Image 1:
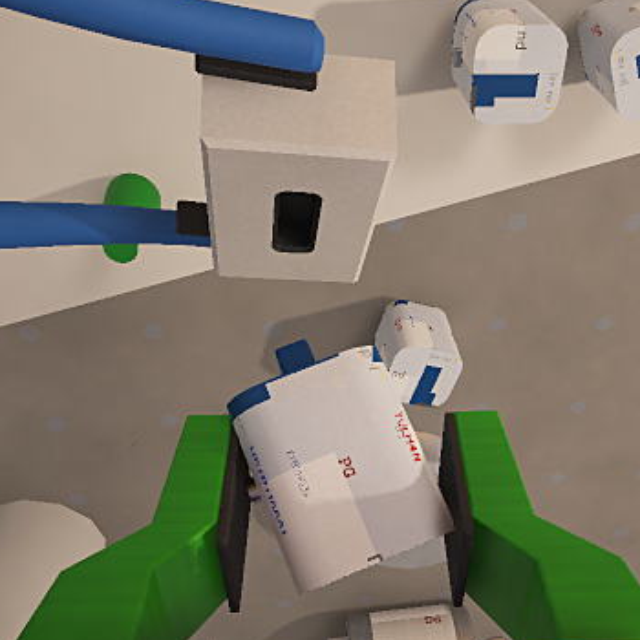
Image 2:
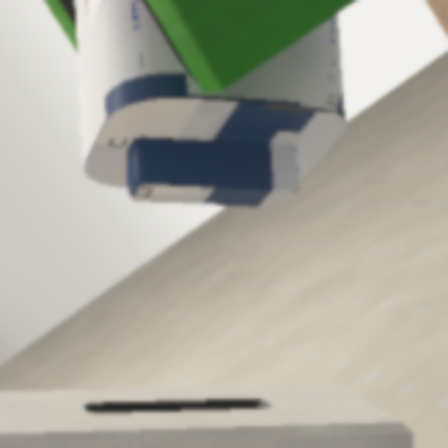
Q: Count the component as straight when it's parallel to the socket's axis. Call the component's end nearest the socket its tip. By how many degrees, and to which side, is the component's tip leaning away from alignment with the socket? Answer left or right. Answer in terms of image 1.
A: 22 degrees, left
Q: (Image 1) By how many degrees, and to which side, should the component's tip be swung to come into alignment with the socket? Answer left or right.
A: 22 degrees, right
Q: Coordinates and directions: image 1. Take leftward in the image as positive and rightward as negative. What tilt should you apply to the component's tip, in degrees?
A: -22°
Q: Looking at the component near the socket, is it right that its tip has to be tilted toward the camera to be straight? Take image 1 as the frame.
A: No
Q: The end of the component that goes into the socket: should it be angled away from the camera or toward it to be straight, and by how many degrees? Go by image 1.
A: Away from the camera, 2°
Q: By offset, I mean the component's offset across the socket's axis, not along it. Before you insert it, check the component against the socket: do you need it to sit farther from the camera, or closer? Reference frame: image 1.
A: Closer
